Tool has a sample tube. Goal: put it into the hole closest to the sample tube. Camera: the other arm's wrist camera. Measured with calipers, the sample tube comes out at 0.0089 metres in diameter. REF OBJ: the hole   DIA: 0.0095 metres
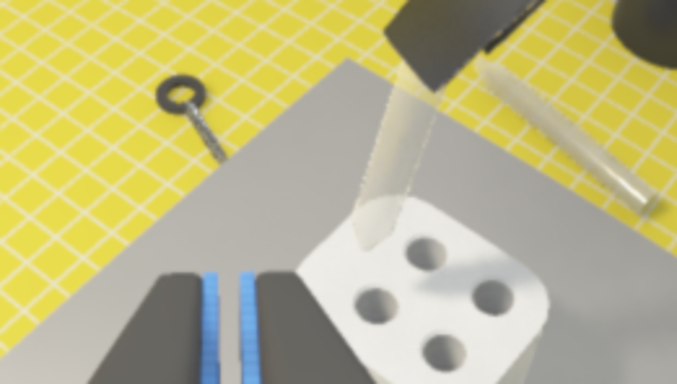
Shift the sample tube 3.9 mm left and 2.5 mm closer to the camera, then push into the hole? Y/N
No. That move goes the wrong way. Swing the sample tube's top 10° left and 7° closer to the camera, pivoting on its tip. Shift the sample tube 3.9 mm right and 2.5 mm closer to the camera. Then guide it straight in.
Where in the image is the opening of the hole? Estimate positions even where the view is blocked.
(377, 304)
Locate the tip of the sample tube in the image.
(364, 248)
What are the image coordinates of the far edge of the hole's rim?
(379, 286)
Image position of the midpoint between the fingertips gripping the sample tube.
(440, 40)
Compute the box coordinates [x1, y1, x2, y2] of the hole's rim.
[355, 286, 399, 322]
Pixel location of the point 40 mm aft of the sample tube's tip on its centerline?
(413, 104)
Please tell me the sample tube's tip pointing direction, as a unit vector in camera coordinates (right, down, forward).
[-0.15, 0.62, 0.77]
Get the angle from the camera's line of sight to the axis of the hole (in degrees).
34°
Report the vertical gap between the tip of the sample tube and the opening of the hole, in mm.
16.7 mm
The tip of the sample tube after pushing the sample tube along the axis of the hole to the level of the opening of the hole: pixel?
(360, 293)
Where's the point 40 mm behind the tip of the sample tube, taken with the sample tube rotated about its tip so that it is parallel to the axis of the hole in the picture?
(374, 115)
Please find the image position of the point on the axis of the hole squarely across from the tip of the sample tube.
(382, 259)
